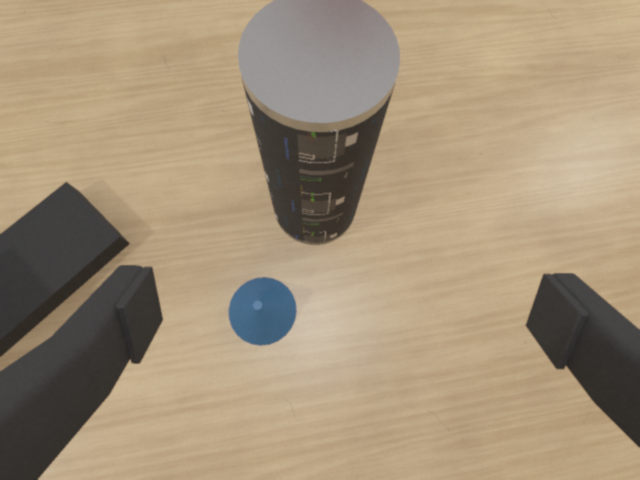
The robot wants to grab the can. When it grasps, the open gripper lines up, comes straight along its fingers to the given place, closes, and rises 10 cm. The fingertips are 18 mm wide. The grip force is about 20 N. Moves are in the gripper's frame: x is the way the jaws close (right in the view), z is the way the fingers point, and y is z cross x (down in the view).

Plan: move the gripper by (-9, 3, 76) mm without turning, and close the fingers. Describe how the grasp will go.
A finger catches its edge, and pushes it aside.

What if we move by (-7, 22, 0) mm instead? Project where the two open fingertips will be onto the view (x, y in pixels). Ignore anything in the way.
(147, 353) and (490, 358)

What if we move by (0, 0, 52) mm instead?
(205, 215) and (470, 221)

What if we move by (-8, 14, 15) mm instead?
(156, 302) and (475, 307)

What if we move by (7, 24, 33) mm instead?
(217, 294) and (492, 298)
